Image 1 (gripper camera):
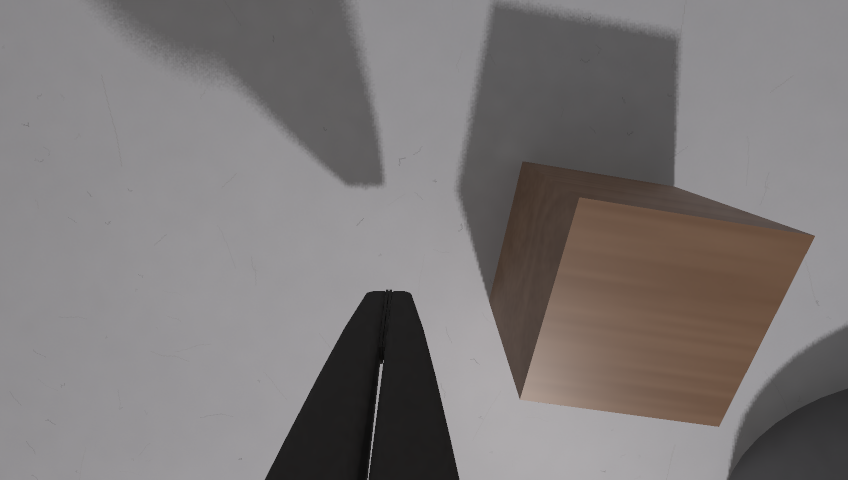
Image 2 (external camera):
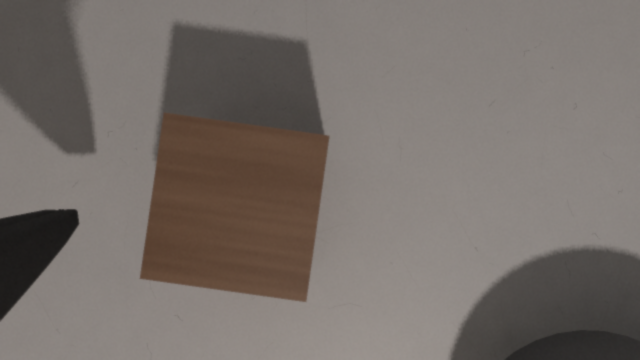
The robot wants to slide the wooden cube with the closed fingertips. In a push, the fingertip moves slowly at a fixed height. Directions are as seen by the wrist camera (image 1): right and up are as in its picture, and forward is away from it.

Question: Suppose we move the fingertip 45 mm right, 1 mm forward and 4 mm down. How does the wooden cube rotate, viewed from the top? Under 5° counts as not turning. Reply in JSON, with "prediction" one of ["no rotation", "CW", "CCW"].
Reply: {"prediction": "CCW"}

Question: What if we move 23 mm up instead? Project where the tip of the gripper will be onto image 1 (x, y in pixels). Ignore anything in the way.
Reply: [389, 214]

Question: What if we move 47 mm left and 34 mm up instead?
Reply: [223, 178]

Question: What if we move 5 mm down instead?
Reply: [389, 314]

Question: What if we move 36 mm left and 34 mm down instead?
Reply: [262, 417]

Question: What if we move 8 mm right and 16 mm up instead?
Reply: [419, 238]
